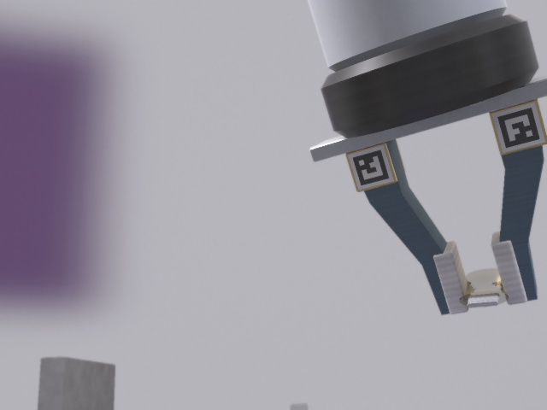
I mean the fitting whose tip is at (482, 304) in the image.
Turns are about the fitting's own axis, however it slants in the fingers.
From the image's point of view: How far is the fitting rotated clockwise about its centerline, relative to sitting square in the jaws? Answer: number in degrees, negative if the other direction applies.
5
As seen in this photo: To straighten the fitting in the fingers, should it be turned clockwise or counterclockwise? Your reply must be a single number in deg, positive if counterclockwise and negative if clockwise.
5
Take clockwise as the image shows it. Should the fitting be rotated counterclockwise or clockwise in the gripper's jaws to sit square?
counterclockwise
